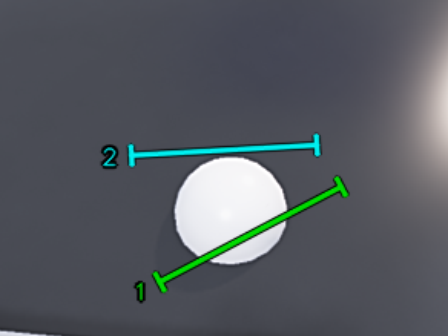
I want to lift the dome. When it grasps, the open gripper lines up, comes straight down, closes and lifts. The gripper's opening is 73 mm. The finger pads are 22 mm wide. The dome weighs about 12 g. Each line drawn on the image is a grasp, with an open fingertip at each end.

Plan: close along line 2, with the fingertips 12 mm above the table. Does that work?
No.
